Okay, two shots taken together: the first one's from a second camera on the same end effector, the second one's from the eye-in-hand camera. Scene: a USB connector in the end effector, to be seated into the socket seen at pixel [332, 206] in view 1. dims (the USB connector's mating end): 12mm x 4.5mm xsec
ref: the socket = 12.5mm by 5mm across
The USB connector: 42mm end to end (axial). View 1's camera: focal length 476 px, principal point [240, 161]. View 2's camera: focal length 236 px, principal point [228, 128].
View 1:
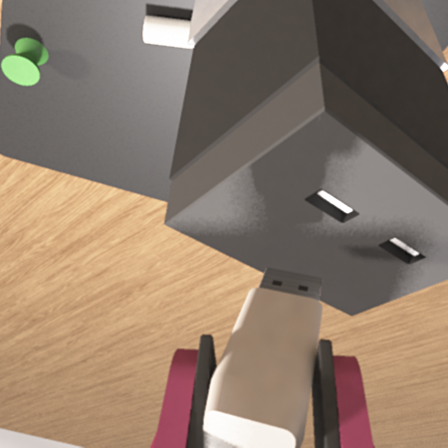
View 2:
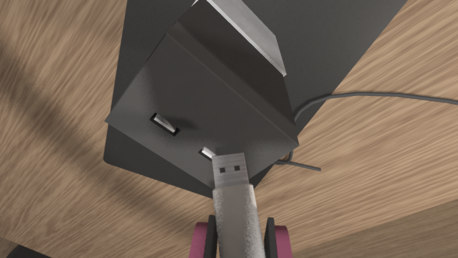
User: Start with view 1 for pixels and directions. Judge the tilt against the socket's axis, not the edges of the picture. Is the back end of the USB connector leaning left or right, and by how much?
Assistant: Left, 8°
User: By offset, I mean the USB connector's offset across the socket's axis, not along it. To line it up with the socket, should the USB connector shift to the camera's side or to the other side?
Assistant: the camera's side
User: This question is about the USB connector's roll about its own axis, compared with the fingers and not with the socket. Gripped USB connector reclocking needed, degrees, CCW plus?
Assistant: +4°
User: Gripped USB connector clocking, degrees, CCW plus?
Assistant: -4°
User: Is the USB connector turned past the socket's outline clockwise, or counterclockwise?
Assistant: counterclockwise
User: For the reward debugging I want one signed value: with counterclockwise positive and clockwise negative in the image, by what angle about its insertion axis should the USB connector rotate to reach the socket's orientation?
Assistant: -41°
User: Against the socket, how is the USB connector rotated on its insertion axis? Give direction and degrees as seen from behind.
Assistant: Anticlockwise 41°
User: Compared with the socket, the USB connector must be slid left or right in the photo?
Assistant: Right
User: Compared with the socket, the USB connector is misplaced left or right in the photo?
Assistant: Left
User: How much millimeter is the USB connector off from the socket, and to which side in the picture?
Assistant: 9.4 mm to the left
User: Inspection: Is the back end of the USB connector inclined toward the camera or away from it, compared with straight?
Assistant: The back end is inclined 32° toward the camera.
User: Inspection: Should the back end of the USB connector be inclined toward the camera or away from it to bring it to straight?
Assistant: The back end should be inclined 32° away from the camera.
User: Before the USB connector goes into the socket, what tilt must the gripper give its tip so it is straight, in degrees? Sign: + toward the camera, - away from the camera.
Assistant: +32°
